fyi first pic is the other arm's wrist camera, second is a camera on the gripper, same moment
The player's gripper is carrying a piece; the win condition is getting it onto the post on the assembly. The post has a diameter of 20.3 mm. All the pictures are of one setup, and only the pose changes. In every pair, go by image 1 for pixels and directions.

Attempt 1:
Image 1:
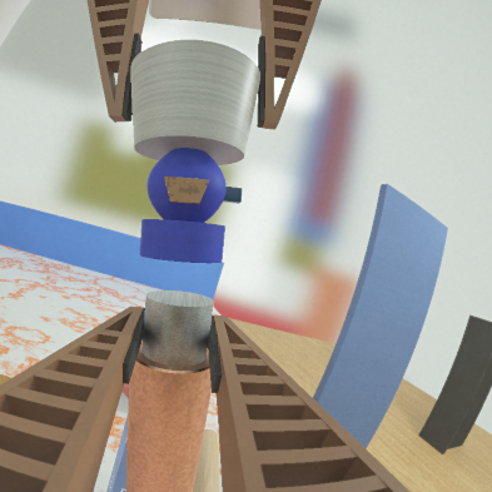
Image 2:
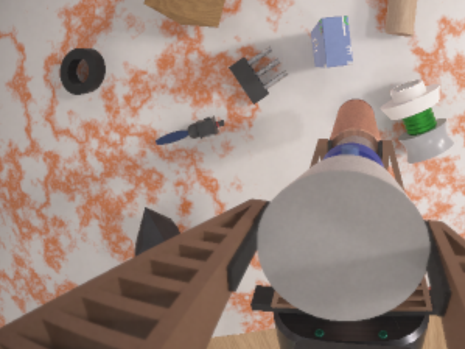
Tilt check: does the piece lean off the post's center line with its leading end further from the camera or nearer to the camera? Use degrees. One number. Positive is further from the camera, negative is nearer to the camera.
0
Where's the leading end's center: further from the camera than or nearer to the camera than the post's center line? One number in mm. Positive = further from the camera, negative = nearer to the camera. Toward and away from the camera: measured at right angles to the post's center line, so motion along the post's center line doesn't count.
1.8
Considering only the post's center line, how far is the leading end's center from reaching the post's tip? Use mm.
11.7 mm

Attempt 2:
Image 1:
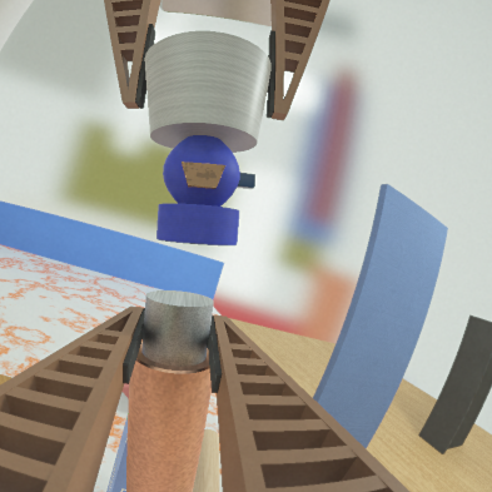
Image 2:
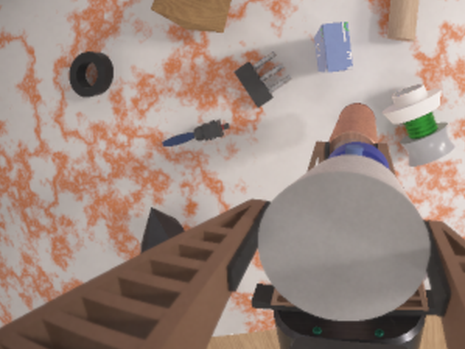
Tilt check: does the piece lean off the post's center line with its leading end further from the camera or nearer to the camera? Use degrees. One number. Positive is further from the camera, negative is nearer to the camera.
1
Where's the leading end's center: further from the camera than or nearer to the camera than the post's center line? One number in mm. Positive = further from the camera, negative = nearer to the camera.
4.4
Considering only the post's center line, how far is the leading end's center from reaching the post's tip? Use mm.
16.9 mm

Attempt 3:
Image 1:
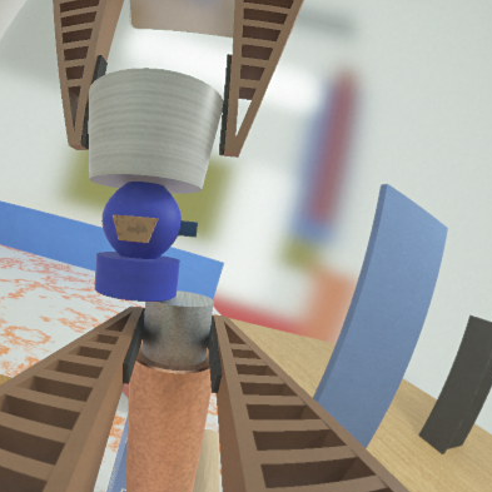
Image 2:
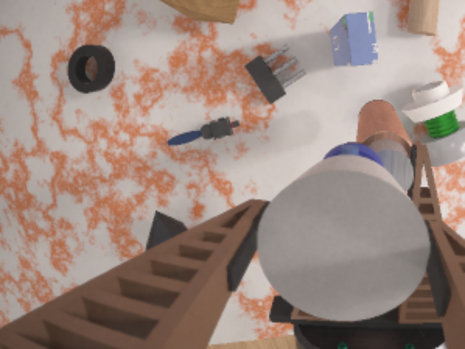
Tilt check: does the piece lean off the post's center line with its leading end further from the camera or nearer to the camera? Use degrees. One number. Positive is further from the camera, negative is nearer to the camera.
0
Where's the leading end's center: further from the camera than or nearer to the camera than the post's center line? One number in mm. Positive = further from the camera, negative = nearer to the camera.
1.2
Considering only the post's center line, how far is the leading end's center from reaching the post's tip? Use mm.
0.4 mm

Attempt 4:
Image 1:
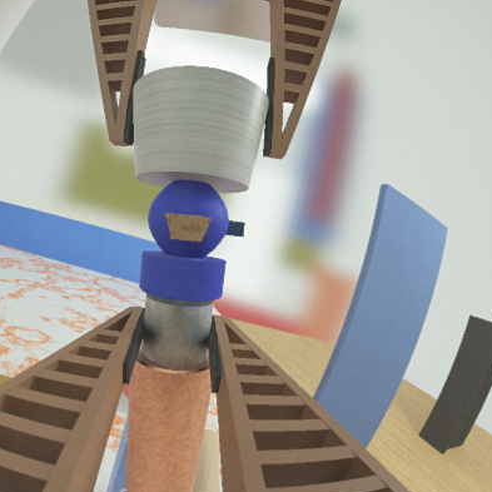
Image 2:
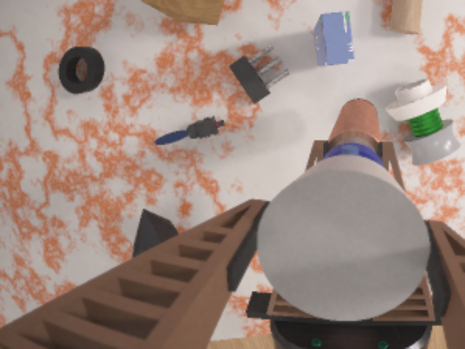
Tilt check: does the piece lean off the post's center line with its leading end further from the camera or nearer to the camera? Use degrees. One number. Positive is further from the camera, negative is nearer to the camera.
0
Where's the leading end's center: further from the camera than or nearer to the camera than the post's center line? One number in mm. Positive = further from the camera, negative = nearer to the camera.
0.0
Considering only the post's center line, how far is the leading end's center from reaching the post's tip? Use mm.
2.0 mm
